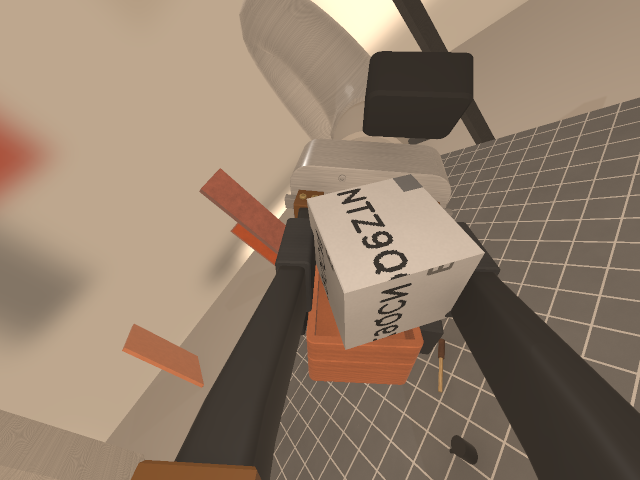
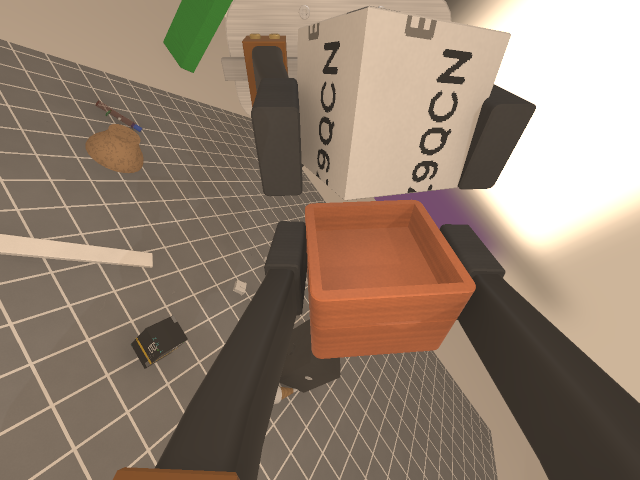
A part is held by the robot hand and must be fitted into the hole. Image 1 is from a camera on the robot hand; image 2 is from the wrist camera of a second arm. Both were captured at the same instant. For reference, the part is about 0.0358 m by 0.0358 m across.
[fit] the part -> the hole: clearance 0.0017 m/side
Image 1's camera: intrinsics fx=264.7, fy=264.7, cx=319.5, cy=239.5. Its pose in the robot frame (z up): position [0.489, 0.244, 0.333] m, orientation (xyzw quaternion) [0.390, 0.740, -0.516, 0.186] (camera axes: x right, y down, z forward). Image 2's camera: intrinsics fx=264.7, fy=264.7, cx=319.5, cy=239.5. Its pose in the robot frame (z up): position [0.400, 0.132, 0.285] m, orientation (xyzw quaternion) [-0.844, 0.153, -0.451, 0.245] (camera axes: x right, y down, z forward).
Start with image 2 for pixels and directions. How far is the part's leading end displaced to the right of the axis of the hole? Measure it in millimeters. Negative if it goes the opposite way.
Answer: -6
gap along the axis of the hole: 18 mm
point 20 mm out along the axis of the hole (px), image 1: (365, 265)
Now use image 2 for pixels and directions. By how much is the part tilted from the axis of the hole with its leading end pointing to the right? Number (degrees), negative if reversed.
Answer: -1.0
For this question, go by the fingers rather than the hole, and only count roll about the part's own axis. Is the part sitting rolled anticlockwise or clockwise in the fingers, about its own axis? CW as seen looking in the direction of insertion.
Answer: anticlockwise
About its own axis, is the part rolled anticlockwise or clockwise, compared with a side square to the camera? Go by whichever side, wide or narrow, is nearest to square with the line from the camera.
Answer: anticlockwise
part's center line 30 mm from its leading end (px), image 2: (388, 54)
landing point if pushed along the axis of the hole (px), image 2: (362, 219)
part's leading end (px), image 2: (369, 172)
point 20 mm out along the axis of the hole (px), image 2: (387, 184)
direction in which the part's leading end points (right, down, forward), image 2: [-0.07, 0.85, 0.53]
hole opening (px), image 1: (360, 297)
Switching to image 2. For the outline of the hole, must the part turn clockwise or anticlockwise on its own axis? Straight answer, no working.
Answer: clockwise
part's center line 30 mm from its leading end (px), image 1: (382, 233)
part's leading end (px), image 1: (374, 289)
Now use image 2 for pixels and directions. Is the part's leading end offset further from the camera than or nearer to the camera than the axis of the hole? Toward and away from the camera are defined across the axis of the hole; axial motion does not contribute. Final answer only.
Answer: further
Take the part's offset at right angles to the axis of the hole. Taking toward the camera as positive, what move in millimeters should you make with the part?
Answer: 9 mm
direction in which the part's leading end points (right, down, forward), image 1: [0.08, 0.67, 0.73]
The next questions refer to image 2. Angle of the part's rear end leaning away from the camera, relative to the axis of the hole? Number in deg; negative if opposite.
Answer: 9.6
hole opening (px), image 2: (377, 239)
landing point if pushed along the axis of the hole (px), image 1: (369, 318)
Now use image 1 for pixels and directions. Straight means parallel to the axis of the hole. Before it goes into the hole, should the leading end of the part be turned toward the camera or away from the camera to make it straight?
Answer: toward
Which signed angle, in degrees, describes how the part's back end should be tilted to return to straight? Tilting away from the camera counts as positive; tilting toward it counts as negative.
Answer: +9.4°
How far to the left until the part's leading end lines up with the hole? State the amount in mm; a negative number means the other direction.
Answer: 5
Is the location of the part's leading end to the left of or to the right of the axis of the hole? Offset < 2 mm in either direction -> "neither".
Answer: right
